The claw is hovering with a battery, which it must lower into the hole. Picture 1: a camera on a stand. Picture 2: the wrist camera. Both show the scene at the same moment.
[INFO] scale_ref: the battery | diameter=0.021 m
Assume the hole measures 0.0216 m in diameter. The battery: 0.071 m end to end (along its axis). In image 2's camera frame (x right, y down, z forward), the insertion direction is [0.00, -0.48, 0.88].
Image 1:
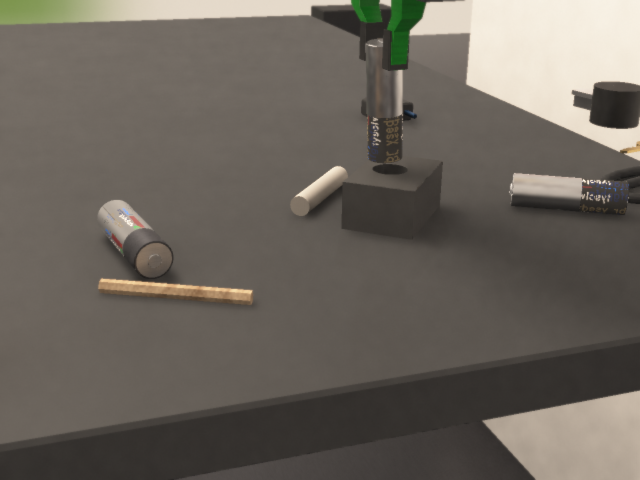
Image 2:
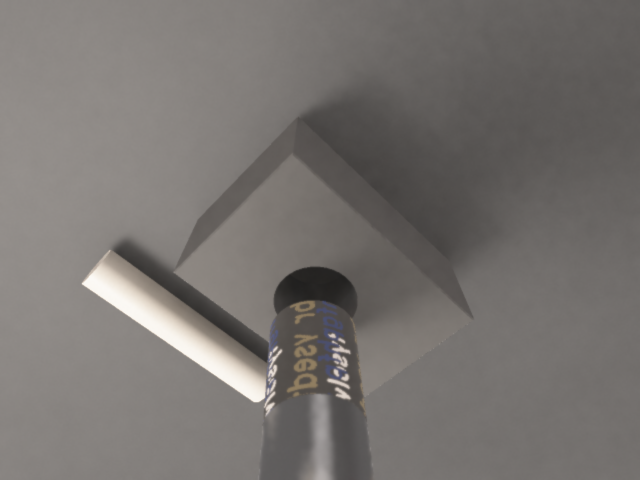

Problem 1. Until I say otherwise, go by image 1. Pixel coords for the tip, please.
(384, 157)

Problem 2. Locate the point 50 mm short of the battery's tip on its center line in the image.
(384, 76)

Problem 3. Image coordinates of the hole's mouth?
(390, 169)

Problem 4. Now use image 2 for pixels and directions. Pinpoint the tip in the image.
(312, 332)

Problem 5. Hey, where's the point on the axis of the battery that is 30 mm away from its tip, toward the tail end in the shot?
(315, 438)

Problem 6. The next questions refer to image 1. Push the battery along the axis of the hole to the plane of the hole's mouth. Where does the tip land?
(384, 169)

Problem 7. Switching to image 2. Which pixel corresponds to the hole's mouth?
(315, 302)

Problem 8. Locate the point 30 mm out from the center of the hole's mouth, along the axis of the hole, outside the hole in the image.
(314, 388)

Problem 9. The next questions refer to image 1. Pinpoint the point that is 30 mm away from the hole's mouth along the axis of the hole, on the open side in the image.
(392, 121)

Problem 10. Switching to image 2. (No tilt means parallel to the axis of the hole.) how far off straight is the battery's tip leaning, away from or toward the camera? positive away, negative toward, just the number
-4°

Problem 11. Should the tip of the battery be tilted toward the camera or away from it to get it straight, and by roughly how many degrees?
Away from the camera, 4°

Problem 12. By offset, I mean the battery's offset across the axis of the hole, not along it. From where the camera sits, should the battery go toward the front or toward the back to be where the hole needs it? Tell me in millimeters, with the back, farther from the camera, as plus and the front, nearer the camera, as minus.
-4 mm

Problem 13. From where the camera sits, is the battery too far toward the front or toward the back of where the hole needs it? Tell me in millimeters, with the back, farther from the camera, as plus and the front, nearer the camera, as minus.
+4 mm

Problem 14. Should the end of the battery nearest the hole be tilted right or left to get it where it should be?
right

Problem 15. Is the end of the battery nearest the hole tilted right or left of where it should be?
left

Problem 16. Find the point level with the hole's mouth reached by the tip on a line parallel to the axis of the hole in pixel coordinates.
(313, 313)

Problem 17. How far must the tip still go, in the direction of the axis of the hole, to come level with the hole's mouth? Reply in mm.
8 mm

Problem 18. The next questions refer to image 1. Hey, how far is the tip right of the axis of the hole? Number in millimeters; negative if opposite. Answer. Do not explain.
-3

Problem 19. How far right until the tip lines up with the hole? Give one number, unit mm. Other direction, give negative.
+3
